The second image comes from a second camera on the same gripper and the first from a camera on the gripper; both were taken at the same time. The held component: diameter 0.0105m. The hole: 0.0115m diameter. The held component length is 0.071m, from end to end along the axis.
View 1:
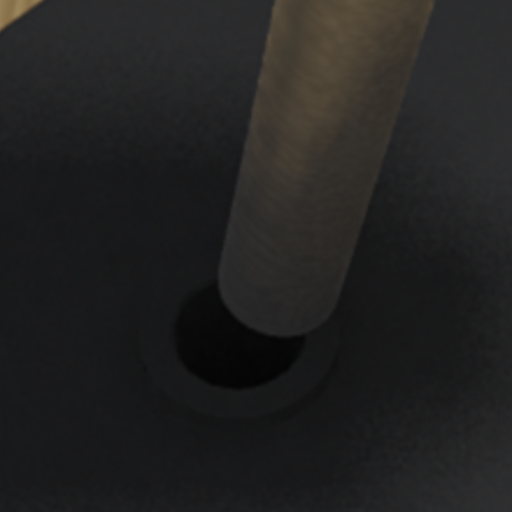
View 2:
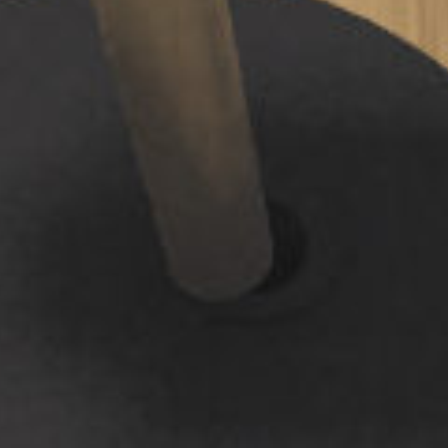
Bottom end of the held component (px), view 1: (279, 282)
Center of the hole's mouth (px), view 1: (239, 330)
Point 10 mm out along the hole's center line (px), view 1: (229, 264)
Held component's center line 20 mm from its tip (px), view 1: (314, 148)
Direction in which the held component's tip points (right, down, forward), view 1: [-0.21, 0.38, 0.90]
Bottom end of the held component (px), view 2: (220, 256)
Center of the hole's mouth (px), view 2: (252, 243)
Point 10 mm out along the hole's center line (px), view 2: (261, 186)
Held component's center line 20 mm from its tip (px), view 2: (190, 128)
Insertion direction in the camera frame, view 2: [-0.01, 0.43, 0.90]
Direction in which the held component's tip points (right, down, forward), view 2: [0.18, 0.46, 0.87]
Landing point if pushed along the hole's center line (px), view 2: (219, 270)
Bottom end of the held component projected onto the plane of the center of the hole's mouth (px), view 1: (280, 299)
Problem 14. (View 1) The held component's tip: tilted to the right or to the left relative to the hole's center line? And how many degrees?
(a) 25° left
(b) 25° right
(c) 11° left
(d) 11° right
c
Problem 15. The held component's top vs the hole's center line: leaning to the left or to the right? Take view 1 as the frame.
Right
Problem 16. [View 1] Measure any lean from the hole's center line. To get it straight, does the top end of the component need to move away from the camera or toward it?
Away
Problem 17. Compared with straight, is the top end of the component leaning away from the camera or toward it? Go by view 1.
Toward
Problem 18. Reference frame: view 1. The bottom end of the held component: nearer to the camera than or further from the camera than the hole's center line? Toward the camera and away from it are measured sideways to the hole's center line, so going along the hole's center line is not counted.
Further
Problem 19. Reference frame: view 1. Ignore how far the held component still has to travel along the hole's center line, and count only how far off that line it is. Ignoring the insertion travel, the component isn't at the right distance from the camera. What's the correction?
Bring it closer to the camera.
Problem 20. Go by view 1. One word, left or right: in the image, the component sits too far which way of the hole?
right
